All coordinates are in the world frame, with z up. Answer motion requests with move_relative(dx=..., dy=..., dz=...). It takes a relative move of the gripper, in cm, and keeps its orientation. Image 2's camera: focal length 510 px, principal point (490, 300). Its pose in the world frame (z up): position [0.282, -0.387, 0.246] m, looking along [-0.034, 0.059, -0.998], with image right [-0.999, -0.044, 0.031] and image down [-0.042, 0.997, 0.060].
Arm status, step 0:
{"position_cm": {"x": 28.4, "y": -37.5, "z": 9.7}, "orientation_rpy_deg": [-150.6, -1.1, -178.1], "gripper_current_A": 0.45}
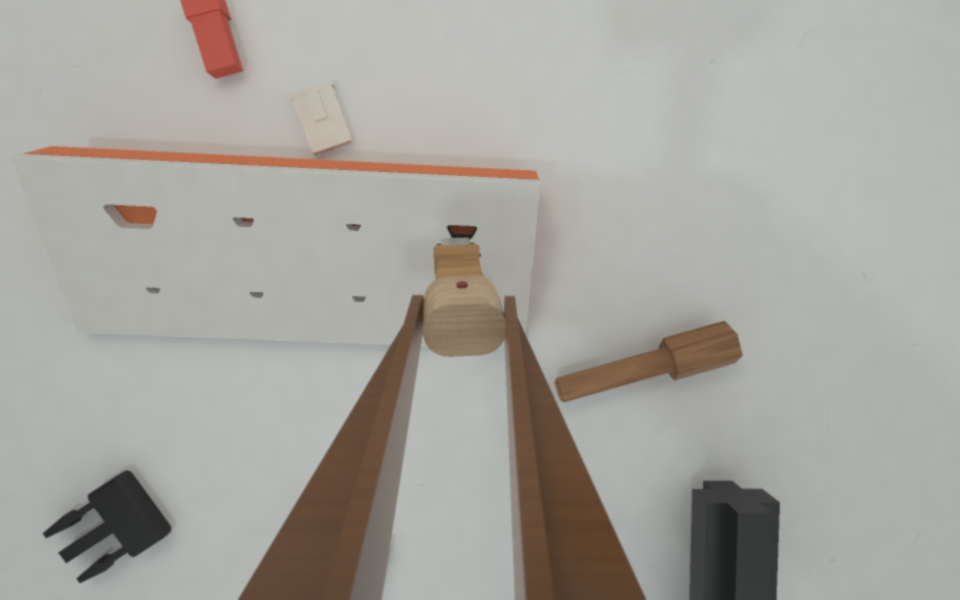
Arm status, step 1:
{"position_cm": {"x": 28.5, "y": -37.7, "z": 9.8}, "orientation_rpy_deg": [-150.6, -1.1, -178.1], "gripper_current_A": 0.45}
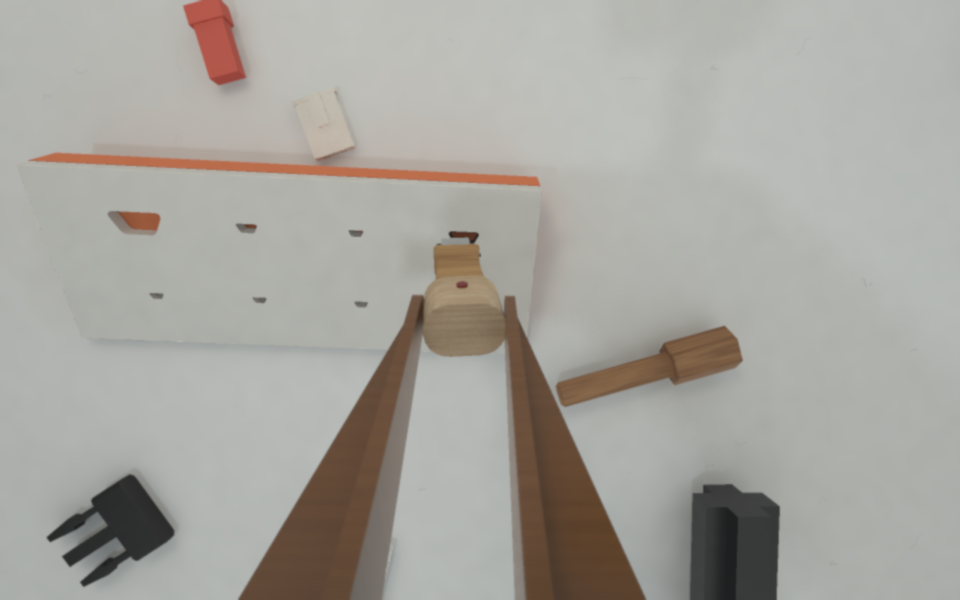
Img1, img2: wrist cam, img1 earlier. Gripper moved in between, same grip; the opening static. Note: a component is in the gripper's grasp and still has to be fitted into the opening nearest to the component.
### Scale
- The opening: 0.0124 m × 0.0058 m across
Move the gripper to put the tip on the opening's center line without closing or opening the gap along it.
move_relative(dx=-0.3, dy=0.2, dz=-0.1)

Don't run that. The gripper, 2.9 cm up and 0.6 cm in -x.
move_relative(dx=-0.6, dy=0.0, dz=2.9)
